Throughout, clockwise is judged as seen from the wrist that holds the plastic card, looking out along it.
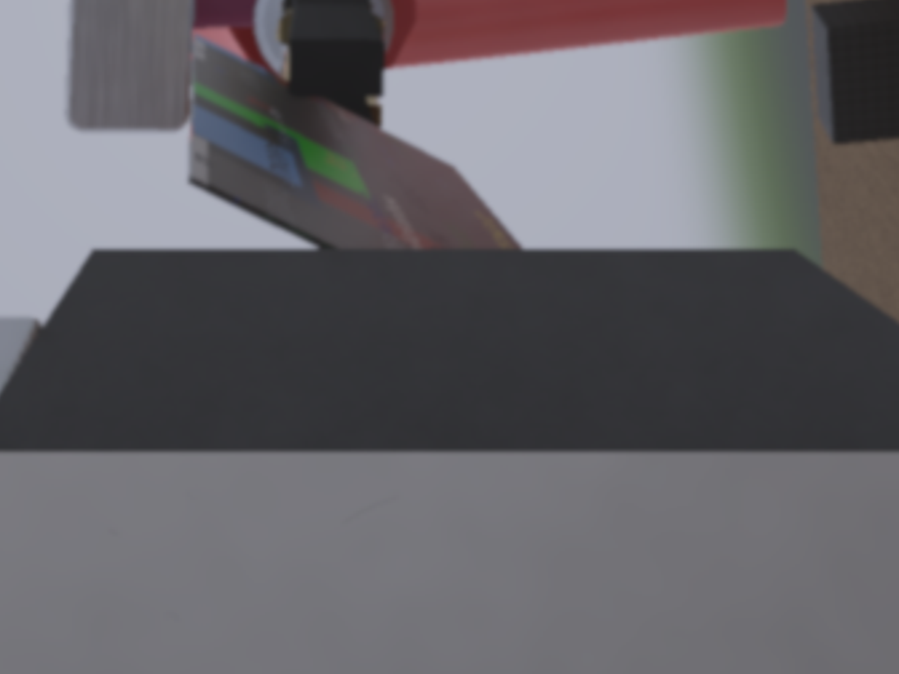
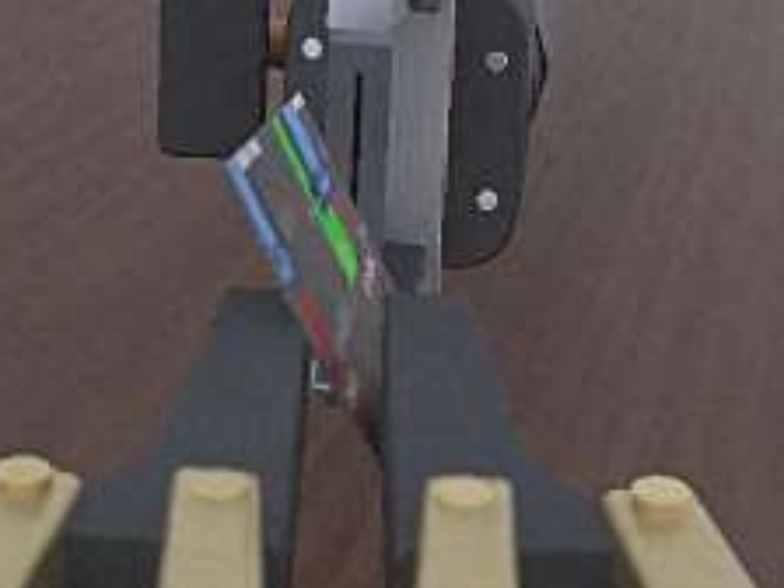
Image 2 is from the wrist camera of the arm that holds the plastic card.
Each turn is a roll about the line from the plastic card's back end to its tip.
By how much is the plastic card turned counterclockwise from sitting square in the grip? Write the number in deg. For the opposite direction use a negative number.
27
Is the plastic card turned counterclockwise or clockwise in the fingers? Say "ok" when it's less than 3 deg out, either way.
Counterclockwise
